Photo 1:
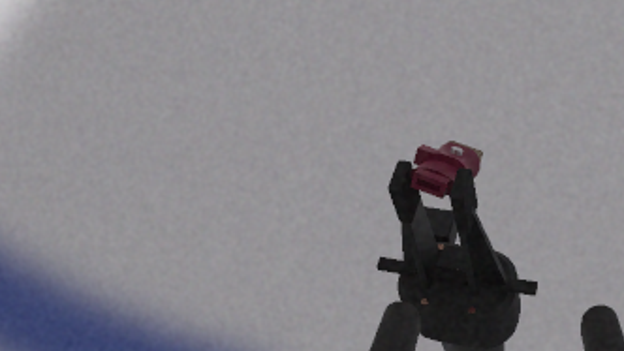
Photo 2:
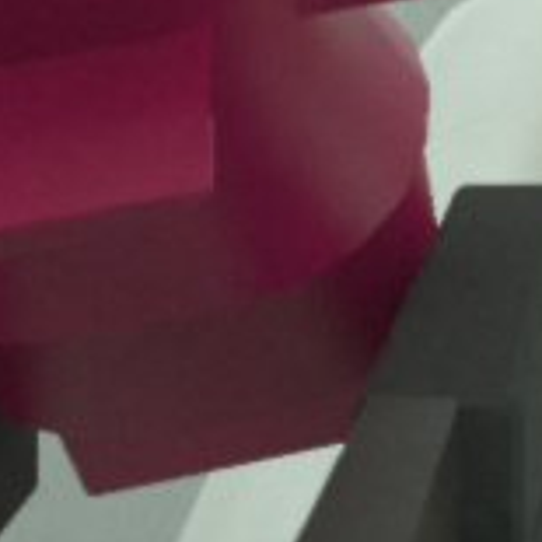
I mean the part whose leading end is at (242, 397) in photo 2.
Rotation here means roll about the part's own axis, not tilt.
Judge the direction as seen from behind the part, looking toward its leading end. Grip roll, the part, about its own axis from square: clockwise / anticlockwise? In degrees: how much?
13° anticlockwise

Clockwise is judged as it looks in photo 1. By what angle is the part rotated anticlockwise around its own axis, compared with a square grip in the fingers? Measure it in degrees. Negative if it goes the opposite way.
-13

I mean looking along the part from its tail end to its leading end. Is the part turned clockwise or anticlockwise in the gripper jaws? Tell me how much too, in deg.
13° anticlockwise

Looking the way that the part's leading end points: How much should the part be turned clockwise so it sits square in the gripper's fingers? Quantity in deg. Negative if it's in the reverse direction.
+13
